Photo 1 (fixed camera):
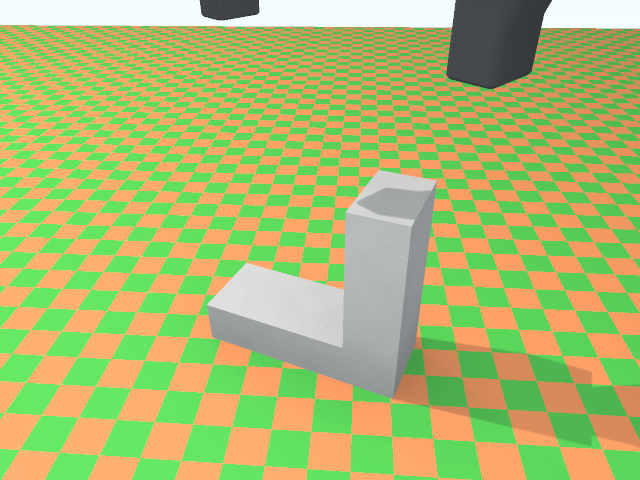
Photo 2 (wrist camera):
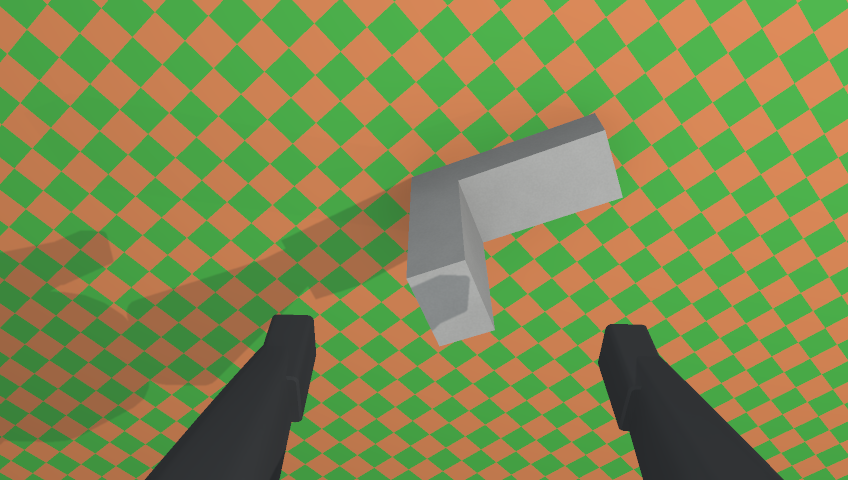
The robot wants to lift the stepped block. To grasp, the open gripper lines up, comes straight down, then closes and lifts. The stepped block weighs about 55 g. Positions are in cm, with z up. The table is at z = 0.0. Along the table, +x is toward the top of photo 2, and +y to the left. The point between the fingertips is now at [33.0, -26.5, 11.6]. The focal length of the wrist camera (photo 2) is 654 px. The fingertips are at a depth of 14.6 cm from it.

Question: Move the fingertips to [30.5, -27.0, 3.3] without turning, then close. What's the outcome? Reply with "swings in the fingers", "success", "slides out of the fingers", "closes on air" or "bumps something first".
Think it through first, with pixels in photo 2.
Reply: Open fingertips: [368, 238] and [550, 244]
Their height above the table: 3.3 cm
Way in: clear.
The fingers overlap it by 3.6 cm from their tips.
Width at the pads: 2.4 cm
Once gripped, the pads press on it about 5° from head-on.
Weight: about 55 g
Center of mass: [486, 217], 1.4 cm horizontally from the middle of where it's gripped
The pads can hold that.
Answer: success
